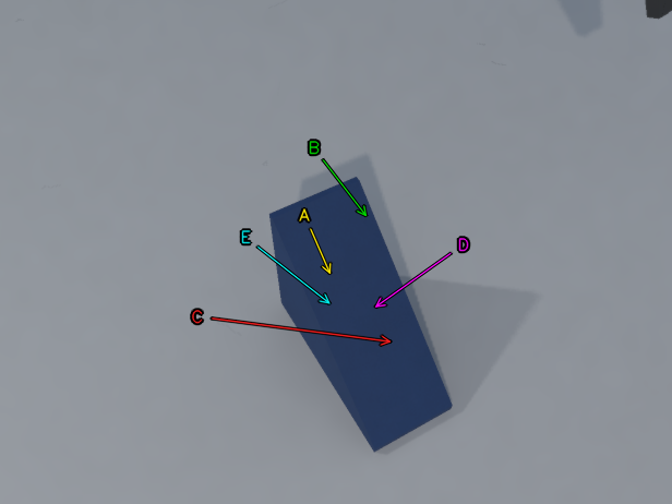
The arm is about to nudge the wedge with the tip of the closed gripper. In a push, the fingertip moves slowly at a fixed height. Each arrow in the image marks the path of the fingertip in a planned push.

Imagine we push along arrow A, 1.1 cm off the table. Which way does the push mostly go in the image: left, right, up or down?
down

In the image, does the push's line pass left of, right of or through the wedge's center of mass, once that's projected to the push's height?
Through it

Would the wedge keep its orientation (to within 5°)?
Yes
